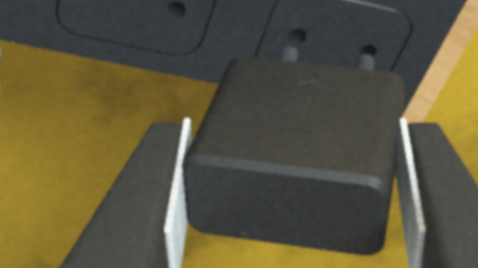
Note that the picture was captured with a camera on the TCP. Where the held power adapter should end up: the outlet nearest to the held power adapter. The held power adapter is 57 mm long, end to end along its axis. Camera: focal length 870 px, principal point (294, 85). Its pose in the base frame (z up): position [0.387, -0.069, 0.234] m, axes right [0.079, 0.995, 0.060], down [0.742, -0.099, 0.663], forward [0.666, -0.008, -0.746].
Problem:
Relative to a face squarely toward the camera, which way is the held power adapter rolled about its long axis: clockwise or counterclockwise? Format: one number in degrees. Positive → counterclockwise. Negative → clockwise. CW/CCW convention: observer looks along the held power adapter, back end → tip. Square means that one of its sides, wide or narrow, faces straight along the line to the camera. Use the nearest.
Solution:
13

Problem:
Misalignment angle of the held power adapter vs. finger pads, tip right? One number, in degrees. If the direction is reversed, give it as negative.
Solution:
11

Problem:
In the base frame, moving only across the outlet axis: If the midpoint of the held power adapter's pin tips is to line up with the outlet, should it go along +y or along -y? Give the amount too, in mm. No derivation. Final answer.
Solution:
+y, 2 mm

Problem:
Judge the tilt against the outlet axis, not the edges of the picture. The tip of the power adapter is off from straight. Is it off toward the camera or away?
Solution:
away

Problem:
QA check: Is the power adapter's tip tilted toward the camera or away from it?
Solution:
The tip is tilted 9° away from the camera.

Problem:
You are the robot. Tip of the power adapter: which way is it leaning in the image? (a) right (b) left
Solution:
a

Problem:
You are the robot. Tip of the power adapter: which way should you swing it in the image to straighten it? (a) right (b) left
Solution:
b

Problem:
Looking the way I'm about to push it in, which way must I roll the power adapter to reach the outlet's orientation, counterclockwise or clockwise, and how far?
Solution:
Clockwise, 19°.

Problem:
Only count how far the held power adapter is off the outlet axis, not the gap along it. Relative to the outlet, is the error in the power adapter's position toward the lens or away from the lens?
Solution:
Toward the lens

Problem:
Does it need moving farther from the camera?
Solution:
Yes.

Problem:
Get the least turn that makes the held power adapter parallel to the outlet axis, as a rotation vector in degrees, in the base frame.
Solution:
[-14, 9, 0]

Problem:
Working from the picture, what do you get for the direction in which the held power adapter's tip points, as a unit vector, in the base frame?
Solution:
[0.15, 0.24, -0.96]

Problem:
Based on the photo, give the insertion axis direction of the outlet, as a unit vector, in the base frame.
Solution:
[0.00, 0.00, -1.00]
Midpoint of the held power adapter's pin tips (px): (327, 56)
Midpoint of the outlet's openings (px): (332, 44)
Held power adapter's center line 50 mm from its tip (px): (288, 187)
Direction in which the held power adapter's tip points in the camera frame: [0.19, -0.55, 0.81]
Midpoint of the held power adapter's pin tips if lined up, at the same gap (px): (335, 59)
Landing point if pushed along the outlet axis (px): (325, 41)
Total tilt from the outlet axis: 16 degrees
